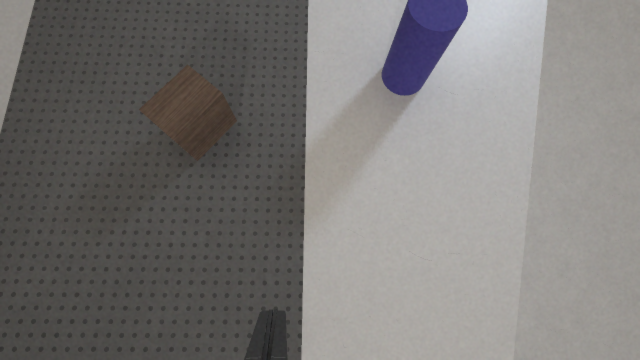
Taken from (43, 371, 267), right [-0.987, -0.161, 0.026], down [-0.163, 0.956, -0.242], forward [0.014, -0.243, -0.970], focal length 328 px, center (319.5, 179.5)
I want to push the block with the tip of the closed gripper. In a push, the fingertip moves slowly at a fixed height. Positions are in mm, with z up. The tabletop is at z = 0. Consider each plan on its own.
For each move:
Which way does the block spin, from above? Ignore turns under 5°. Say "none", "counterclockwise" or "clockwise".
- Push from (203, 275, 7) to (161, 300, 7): counterclockwise
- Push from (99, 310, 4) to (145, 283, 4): none
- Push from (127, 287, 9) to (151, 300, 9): clockwise
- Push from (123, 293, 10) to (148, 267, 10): counterclockwise
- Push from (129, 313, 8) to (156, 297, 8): clockwise
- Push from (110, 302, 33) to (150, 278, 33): none
